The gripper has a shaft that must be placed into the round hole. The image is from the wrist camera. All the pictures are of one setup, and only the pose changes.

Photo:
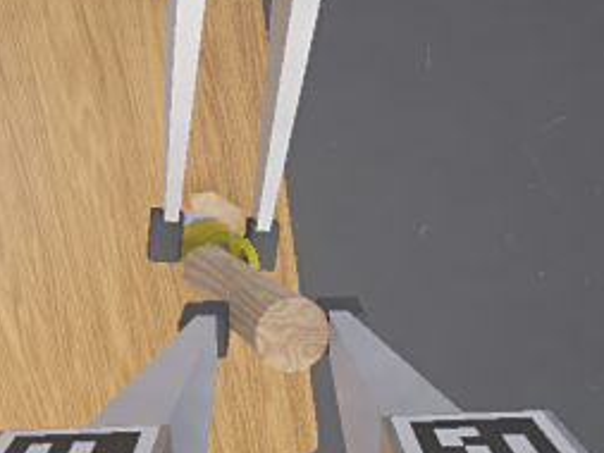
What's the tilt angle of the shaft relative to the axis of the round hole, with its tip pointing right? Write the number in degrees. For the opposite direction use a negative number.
-2
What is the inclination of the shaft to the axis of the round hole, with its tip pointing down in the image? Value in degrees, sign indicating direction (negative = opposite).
3
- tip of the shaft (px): (207, 270)
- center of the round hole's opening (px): (224, 266)
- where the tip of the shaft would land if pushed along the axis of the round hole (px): (207, 270)
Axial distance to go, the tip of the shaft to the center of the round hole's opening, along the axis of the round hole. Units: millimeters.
Unclear at this size: roughly 0 to 19 mm. A closer look would settle it.

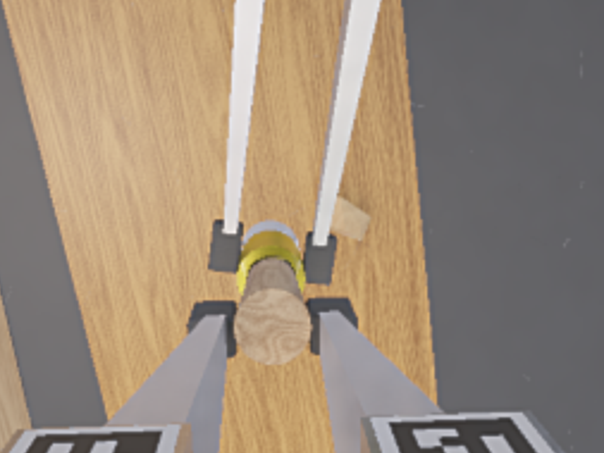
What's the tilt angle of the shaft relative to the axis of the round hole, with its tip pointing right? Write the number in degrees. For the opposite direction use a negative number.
0
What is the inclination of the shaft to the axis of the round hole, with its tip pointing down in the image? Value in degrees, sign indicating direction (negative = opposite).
7
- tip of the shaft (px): (271, 284)
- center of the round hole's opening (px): (271, 279)
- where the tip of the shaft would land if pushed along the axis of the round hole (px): (271, 279)
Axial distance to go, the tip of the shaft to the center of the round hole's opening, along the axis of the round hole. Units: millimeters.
Unclear from nearly end-on: roughly 0 to 25 mm. A look from the side would help.

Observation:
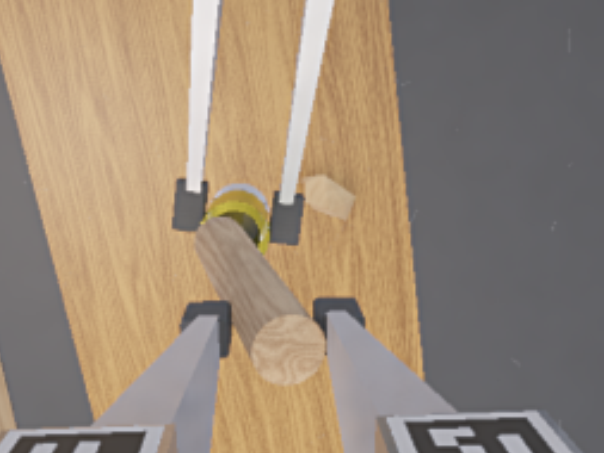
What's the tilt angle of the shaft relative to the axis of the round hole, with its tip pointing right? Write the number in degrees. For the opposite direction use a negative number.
-12
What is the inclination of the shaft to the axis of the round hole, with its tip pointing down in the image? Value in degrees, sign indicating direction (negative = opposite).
-5
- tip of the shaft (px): (219, 242)
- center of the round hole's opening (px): (234, 236)
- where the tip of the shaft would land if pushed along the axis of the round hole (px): (220, 239)
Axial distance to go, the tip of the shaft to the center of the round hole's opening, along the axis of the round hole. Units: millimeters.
Unclear from nearly end-on: roughly 0 to 23 mm. A look from the side would help.
